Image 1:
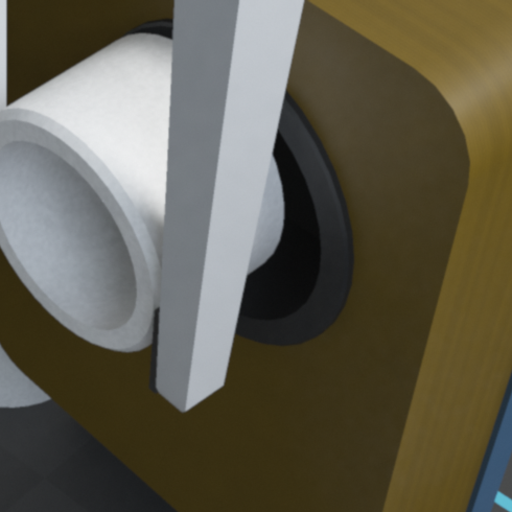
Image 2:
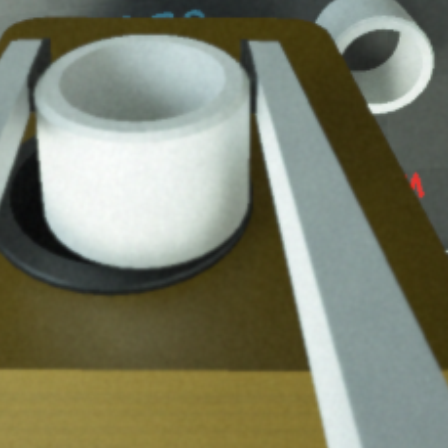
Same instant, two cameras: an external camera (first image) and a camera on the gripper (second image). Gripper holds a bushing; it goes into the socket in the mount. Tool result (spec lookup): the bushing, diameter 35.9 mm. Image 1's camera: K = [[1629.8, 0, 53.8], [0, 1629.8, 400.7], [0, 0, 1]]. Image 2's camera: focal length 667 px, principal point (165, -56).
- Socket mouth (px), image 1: (212, 191)
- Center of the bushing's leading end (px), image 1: (185, 156)
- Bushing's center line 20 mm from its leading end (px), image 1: (76, 227)
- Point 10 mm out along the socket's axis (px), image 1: (158, 224)
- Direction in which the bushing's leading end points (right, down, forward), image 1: [0.74, -0.53, 0.42]
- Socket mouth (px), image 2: (120, 182)
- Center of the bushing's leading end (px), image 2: (146, 191)
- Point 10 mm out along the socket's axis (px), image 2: (119, 135)
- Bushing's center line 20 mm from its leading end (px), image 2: (142, 90)
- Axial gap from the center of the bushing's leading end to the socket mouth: 1 mm
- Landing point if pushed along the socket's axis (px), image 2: (146, 195)
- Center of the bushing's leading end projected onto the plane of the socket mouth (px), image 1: (189, 153)
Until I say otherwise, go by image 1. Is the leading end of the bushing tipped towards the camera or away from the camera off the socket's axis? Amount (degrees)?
Away, 0.2 degrees
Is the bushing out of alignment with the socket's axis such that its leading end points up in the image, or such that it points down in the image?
Up
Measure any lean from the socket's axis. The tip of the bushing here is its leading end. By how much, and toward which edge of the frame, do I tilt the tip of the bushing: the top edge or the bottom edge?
2.1° toward the bottom edge
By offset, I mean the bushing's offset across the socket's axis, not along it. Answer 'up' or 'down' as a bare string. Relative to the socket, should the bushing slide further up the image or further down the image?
down
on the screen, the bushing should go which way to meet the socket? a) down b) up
a
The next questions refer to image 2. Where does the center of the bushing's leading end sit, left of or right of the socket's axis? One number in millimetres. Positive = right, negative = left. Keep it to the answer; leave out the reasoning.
5
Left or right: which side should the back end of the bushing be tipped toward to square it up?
Right
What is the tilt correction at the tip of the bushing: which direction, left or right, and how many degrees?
Left, 1.7°
